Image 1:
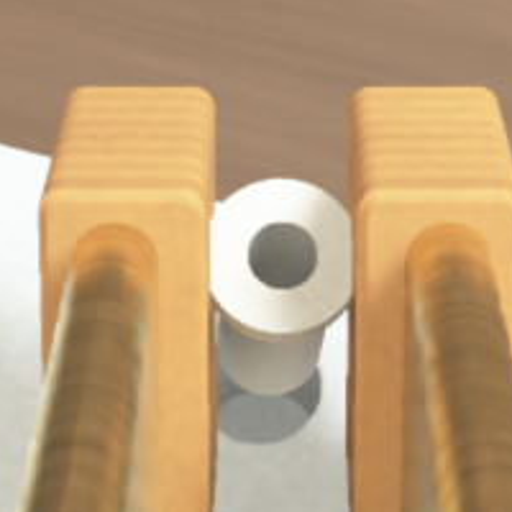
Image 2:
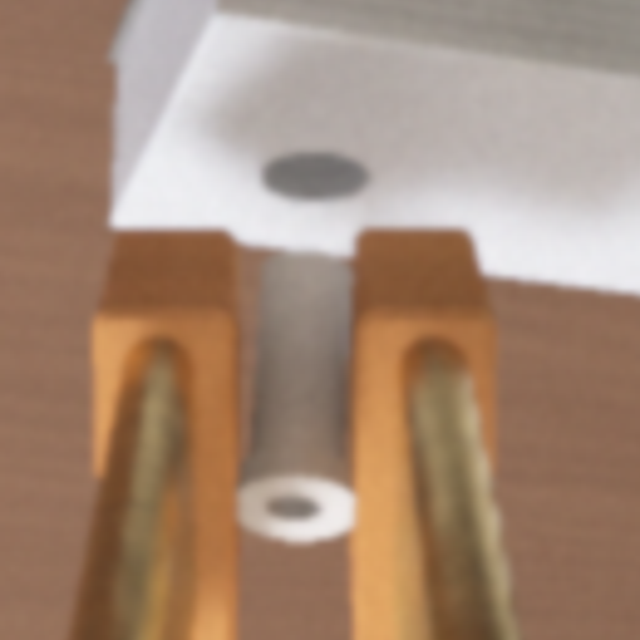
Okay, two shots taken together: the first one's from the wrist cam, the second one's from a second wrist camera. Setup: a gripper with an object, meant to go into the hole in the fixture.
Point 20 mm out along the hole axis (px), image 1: [257, 246]
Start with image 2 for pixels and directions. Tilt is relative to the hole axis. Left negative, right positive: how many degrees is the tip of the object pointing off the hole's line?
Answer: 2.4°
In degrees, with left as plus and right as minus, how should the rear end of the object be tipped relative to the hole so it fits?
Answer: -2.4°
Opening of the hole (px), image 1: [260, 384]
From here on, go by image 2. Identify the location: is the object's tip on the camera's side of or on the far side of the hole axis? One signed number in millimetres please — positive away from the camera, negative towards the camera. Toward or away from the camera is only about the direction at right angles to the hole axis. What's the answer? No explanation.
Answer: -0.4
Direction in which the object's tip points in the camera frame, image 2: [0.04, -0.80, 0.60]
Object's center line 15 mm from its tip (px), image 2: [296, 472]
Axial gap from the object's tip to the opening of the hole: 7.3 mm
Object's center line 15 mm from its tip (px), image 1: [280, 269]
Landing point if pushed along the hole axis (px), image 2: [305, 176]
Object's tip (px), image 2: [305, 272]
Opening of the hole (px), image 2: [314, 179]
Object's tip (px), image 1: [269, 343]
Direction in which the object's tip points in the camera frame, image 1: [-0.04, 0.38, 0.92]
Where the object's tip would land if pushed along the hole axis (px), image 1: [269, 389]
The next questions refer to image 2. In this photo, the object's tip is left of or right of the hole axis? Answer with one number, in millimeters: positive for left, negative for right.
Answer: 0.6
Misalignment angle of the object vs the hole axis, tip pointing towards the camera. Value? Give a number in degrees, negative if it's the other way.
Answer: -7.4
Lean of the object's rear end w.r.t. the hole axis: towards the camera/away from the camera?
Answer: Towards
